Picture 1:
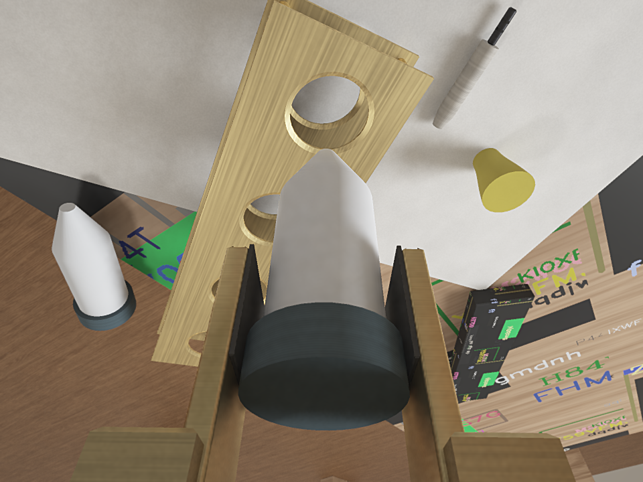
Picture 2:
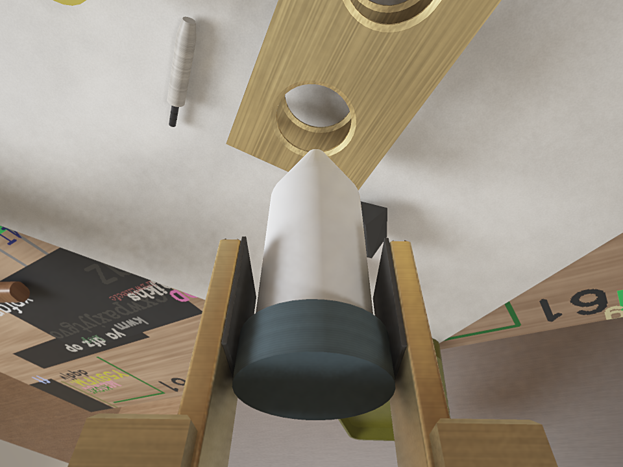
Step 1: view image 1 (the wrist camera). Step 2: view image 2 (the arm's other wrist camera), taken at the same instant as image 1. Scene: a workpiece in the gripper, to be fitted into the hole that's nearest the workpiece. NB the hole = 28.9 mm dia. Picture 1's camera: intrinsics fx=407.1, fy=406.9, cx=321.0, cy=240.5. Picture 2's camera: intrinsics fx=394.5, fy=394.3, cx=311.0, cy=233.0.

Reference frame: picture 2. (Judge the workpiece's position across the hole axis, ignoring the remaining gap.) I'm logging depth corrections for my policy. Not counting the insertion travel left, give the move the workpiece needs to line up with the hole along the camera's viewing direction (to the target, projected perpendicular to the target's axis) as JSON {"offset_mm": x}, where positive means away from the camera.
{"offset_mm": 1.7}
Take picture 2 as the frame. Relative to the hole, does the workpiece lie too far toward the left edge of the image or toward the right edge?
It lies too far toward the right edge.
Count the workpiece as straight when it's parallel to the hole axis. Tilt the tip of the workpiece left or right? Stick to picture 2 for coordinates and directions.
Right
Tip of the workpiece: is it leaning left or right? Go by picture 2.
Left.
